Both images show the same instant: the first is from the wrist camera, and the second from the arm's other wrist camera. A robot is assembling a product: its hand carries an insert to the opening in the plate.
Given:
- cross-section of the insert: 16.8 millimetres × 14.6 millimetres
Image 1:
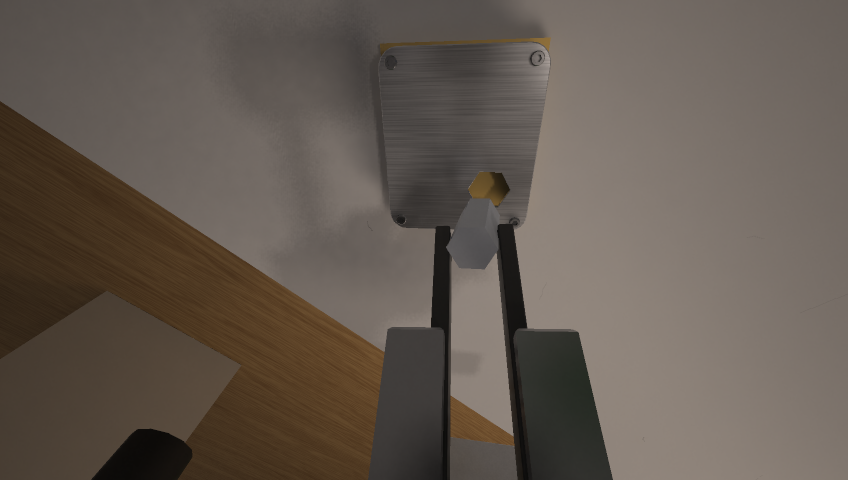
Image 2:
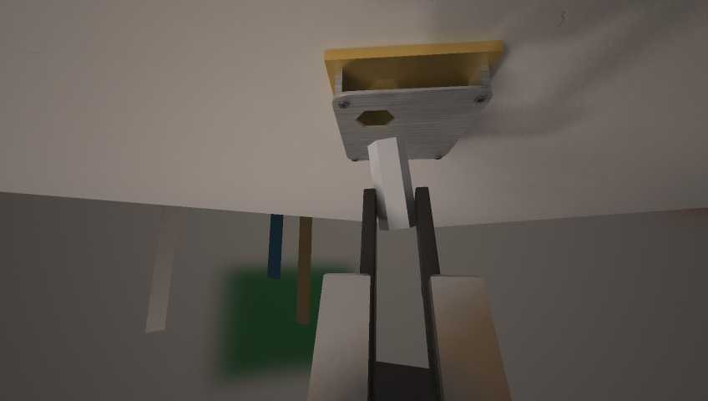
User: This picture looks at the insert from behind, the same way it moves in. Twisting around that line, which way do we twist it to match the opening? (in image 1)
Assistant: Clockwise.

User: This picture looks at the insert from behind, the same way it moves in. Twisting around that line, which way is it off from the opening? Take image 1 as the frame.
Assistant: Counterclockwise.

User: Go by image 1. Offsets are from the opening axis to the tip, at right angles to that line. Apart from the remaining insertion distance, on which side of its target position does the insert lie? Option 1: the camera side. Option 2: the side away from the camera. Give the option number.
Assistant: 2

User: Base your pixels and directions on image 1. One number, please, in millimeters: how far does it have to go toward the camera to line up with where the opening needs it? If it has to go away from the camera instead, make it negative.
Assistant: +5.0 mm

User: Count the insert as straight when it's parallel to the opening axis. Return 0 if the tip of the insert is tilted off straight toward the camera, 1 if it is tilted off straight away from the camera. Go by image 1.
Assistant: 1

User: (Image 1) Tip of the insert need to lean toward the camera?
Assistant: Yes

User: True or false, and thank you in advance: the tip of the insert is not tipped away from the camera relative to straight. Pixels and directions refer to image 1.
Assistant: False

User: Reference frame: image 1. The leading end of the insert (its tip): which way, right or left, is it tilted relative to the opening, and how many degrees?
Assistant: Right, 5°

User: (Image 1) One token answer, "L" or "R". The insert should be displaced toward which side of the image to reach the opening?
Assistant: R

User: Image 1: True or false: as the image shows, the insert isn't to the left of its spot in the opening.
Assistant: False
